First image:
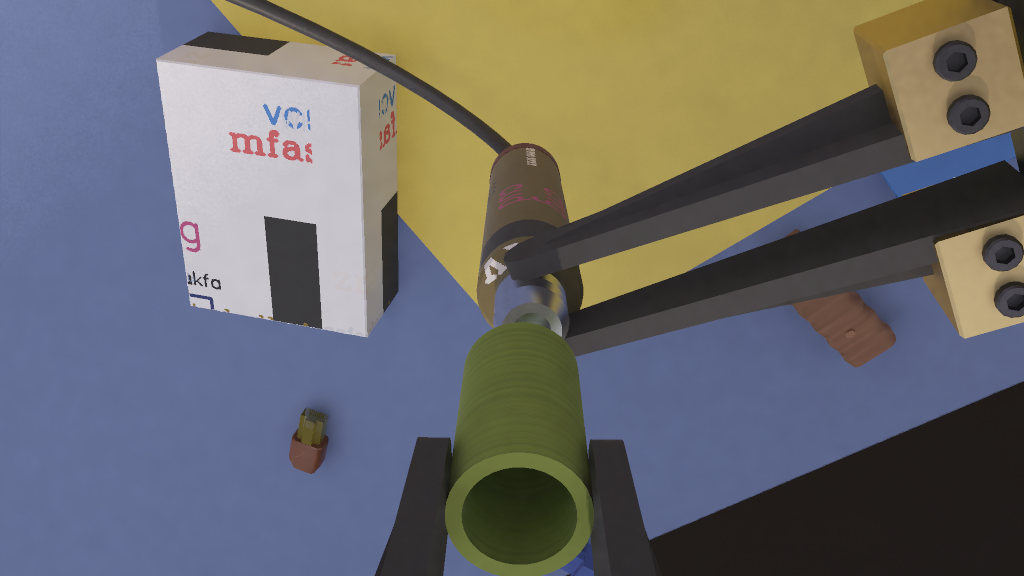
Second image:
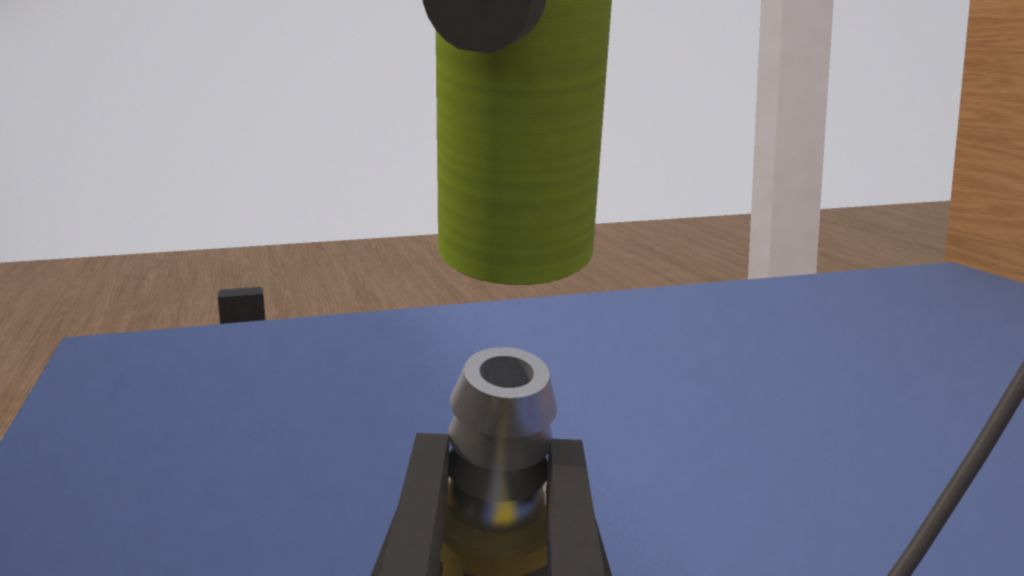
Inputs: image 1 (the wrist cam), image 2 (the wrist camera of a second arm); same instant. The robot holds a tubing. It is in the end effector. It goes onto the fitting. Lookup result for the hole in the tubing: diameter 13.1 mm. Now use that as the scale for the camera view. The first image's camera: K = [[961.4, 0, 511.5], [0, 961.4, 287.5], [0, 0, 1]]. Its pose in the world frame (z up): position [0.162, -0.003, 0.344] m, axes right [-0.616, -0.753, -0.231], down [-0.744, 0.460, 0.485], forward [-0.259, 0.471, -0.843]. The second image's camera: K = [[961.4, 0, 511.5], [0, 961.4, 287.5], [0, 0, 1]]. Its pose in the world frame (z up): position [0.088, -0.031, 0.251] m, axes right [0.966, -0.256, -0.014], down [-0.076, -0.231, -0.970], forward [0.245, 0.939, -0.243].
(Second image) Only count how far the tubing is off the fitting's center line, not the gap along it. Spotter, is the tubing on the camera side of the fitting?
No
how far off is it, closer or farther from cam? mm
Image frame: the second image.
farther, 2.1 mm
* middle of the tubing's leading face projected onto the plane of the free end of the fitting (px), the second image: [505, 361]
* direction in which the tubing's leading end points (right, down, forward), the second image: [-0.03, 0.88, 0.48]
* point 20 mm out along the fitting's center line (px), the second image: [521, 216]
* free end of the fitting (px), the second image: [506, 371]
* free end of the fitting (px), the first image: [531, 331]
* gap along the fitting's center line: 14.9 mm
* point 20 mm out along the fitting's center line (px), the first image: [533, 381]
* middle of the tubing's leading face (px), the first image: [520, 373]
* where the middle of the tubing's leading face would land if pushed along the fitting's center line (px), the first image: [520, 337]
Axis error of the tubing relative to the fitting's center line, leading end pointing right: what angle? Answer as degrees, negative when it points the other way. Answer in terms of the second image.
3
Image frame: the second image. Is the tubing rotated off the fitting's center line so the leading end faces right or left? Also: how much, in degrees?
3 deg right
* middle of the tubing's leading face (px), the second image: [515, 249]
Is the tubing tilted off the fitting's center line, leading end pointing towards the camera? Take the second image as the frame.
yes
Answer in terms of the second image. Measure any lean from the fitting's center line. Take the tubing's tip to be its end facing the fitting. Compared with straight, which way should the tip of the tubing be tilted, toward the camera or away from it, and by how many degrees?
Away from the camera, 2°
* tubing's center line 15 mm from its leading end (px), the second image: [519, 117]
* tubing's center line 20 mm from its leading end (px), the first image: [520, 444]
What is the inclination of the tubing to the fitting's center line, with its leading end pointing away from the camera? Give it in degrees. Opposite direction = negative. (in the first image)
-4
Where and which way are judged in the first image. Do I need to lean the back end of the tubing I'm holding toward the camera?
Yes.
